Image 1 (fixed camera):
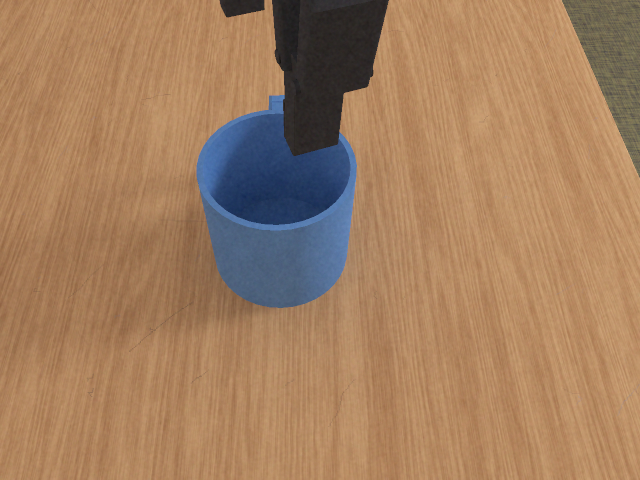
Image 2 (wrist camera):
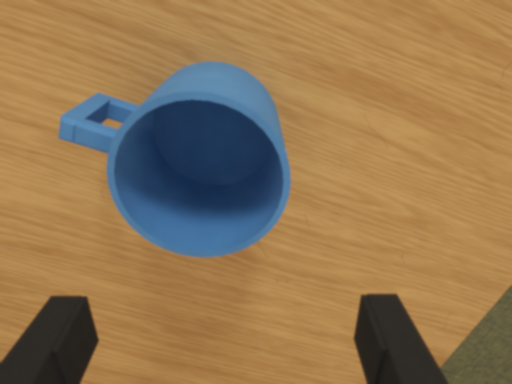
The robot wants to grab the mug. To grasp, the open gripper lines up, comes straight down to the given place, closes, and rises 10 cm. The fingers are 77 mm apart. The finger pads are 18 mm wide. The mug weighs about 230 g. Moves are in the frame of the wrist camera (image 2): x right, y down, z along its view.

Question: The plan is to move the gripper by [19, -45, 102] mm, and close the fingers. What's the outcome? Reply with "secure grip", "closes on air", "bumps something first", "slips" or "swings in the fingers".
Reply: secure grip

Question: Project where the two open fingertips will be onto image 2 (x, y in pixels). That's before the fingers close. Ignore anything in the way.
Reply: [204, 178] and [341, 177]

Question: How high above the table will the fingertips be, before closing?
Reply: 52 mm

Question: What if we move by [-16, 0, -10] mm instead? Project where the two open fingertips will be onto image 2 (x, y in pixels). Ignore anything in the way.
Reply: [17, 330] and [306, 328]
